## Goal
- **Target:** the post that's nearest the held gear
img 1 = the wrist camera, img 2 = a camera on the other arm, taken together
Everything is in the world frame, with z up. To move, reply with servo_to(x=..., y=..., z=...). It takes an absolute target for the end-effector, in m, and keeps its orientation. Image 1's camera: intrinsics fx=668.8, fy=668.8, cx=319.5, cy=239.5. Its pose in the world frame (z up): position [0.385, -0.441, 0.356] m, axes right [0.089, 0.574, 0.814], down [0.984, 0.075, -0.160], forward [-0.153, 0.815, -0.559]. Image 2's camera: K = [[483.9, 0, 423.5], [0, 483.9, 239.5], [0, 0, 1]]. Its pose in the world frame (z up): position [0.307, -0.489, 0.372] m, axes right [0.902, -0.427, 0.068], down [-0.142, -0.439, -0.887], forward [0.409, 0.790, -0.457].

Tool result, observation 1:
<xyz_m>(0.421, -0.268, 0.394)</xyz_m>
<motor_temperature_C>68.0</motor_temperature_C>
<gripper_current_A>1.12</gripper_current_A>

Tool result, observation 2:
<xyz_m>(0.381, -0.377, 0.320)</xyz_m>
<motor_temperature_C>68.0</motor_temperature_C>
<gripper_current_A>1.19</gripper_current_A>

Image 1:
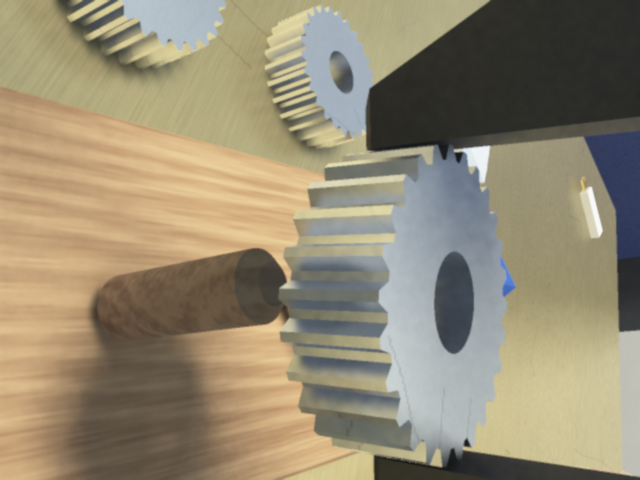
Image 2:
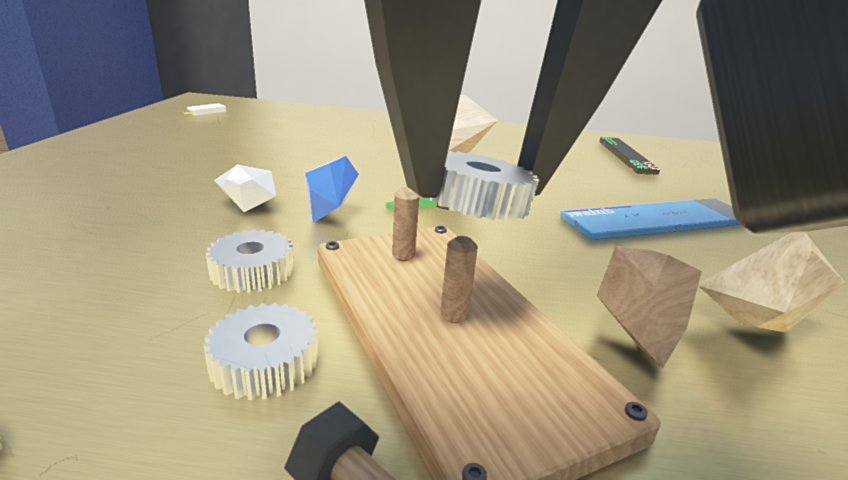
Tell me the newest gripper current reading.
1.19 A
